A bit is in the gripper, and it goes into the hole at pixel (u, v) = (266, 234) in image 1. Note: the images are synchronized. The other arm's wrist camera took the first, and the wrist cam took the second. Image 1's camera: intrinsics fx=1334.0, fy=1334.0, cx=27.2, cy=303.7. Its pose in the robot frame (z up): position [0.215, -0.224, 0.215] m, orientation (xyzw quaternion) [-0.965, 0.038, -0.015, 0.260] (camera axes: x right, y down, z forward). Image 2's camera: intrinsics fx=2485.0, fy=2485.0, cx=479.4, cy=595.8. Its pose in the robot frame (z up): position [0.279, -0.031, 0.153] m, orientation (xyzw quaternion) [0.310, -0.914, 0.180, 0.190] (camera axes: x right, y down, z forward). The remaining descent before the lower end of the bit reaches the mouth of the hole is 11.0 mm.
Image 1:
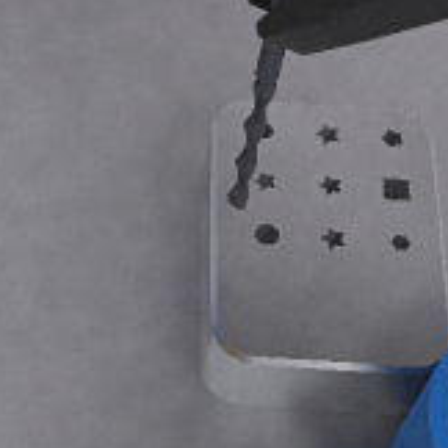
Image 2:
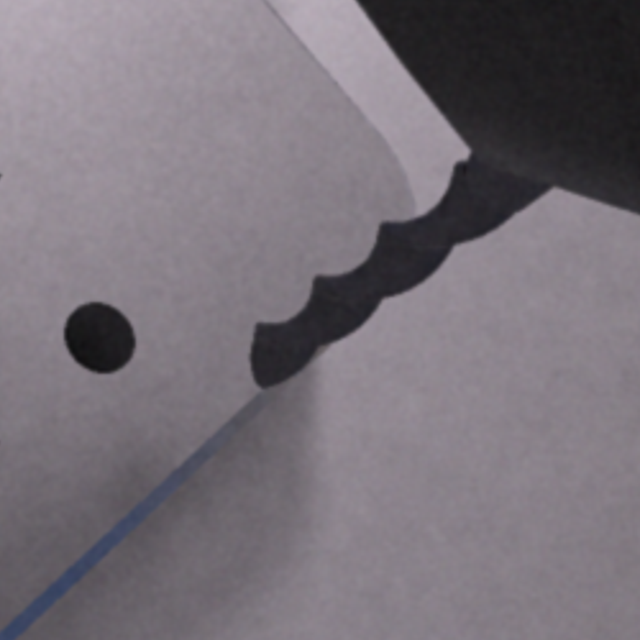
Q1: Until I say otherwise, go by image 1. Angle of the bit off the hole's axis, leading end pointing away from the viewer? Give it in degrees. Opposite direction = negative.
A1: -3
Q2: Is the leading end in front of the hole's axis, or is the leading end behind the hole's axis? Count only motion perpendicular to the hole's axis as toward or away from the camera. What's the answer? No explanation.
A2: In front
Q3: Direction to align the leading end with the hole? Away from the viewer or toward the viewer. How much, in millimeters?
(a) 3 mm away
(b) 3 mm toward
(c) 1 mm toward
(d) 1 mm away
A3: a
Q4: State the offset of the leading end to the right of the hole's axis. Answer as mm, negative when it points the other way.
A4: -7
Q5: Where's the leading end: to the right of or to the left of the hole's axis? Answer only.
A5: Left
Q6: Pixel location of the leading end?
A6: (236, 203)
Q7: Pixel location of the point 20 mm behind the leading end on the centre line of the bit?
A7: (254, 125)
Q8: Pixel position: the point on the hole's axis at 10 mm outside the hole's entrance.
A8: (276, 202)
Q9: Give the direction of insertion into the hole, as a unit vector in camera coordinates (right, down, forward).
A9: [-0.01, 0.50, 0.86]
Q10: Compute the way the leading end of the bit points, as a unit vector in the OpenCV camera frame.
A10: [-0.02, 0.55, 0.84]
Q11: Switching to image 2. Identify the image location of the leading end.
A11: (263, 358)
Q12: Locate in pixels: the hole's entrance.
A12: (99, 337)
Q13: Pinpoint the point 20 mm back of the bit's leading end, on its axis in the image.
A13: (400, 253)
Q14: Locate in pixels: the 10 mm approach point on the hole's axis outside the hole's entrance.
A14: (157, 284)
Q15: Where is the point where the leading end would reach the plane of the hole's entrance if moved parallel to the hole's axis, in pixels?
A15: (194, 411)
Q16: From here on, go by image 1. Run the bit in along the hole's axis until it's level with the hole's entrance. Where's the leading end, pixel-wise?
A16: (227, 238)
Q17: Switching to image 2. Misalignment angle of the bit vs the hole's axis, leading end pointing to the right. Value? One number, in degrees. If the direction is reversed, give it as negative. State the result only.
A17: 2
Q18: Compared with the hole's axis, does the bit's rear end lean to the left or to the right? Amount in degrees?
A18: Left, 2°
